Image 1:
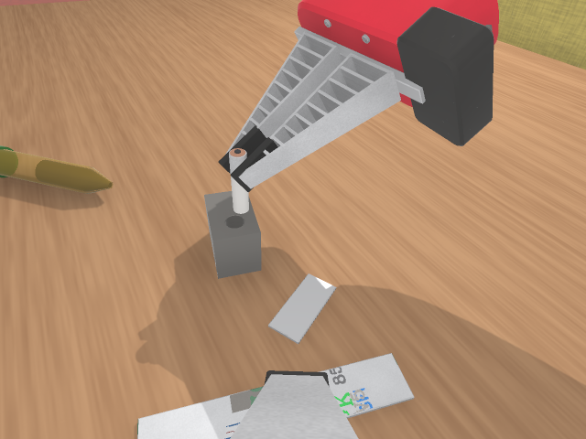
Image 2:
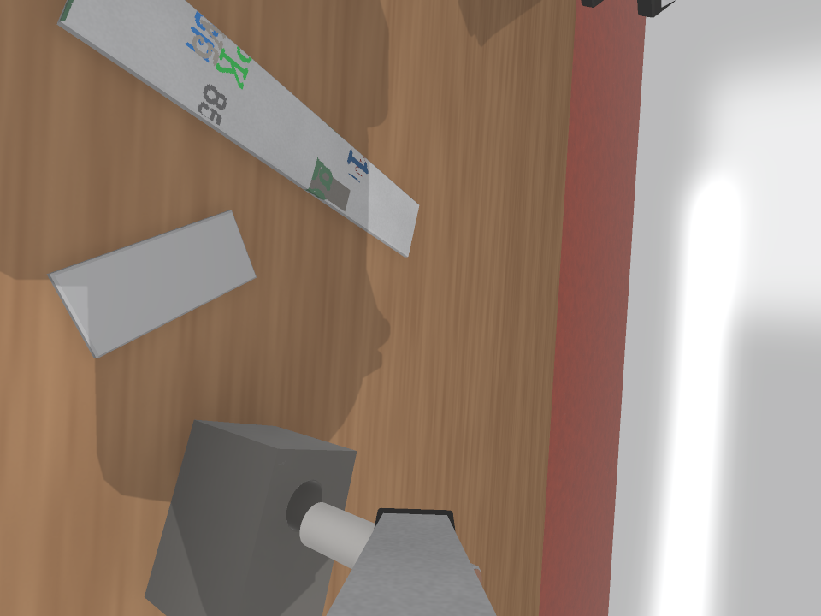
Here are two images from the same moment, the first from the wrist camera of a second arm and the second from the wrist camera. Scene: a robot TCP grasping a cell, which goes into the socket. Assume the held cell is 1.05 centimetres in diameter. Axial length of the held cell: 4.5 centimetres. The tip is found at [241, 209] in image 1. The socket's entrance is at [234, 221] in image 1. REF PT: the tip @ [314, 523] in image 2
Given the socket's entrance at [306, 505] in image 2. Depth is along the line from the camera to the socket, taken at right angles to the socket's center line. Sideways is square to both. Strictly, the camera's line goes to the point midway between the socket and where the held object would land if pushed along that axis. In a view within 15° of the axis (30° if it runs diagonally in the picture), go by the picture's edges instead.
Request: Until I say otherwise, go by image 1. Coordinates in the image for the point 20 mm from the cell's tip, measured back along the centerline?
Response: [239, 185]
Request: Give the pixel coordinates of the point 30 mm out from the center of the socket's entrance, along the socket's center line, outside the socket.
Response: [232, 186]
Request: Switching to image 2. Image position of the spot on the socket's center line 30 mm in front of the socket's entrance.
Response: [394, 543]
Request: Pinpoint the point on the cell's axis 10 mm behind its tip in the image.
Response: [344, 536]
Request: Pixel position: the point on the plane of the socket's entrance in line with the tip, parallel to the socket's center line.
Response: [290, 512]
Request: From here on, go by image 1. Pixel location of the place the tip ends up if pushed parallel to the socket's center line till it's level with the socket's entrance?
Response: [241, 218]
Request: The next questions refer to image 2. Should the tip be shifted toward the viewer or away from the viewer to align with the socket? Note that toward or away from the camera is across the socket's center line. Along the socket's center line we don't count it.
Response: away
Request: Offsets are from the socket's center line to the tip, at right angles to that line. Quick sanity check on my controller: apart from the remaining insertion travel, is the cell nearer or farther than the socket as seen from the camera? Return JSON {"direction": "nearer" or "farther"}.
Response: {"direction": "nearer"}
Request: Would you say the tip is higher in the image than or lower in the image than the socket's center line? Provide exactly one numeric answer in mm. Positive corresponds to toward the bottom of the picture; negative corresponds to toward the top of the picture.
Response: 3
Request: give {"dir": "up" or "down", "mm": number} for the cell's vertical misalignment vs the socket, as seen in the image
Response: {"dir": "down", "mm": 3}
